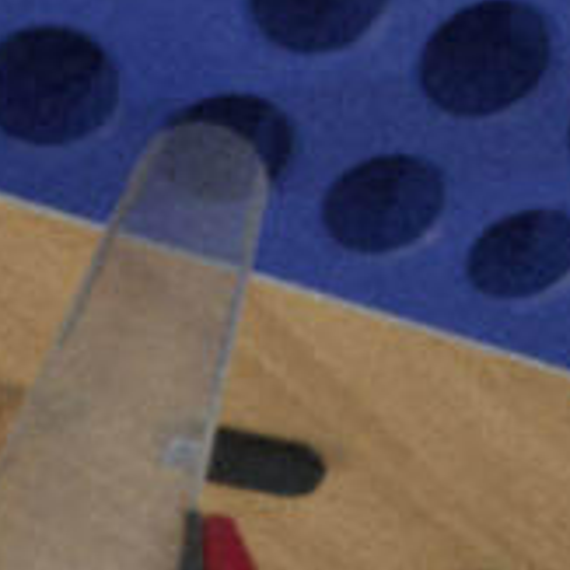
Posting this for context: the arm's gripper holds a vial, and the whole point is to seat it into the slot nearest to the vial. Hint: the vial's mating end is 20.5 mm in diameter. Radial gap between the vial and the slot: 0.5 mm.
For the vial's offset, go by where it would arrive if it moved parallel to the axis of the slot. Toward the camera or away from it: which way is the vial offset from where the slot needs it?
Toward
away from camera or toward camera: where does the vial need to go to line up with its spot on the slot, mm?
away from camera, 4.5 mm
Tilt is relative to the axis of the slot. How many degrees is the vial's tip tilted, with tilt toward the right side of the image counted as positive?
12°
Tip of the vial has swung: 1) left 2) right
2
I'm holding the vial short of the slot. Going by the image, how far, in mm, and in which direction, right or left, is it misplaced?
4.8 mm, left
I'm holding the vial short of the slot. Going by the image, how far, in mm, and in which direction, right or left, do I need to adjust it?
4.8 mm, right
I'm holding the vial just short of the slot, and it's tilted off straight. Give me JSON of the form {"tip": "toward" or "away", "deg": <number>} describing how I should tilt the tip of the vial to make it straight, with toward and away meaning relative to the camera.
{"tip": "toward", "deg": 15}
